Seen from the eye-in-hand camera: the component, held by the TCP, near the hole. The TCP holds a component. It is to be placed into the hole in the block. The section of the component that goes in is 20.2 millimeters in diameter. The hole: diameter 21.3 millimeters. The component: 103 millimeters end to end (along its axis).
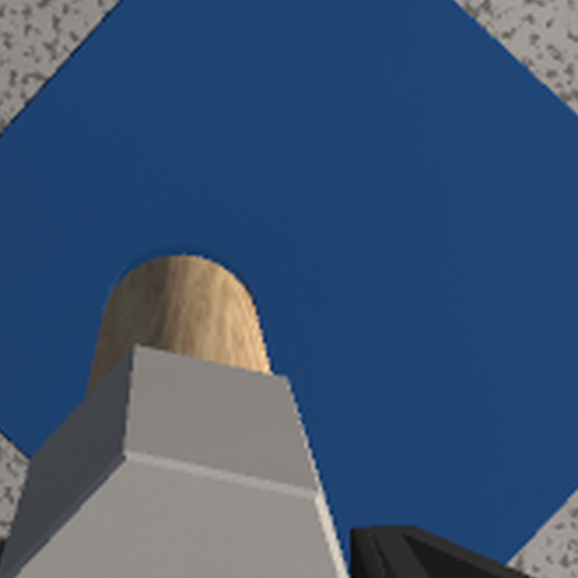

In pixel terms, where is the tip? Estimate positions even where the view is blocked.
(179, 329)
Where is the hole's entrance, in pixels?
(180, 321)
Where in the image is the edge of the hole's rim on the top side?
(180, 244)
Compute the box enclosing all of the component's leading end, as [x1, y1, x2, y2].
[114, 265, 244, 392]
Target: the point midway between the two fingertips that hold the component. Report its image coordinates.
(185, 568)
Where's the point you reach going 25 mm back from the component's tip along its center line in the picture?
(180, 374)
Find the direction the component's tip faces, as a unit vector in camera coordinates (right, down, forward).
[0.02, -0.21, 0.98]
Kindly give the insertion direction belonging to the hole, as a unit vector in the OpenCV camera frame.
[0.02, -0.07, 1.00]
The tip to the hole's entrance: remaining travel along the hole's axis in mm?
Hard to tell from nearly end-on: about 3 to 27 mm. A side view would help.
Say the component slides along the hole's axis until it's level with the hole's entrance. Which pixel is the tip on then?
(179, 323)
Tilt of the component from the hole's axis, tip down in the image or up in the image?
Up
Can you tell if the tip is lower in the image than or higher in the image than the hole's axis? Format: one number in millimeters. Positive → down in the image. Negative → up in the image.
0.2
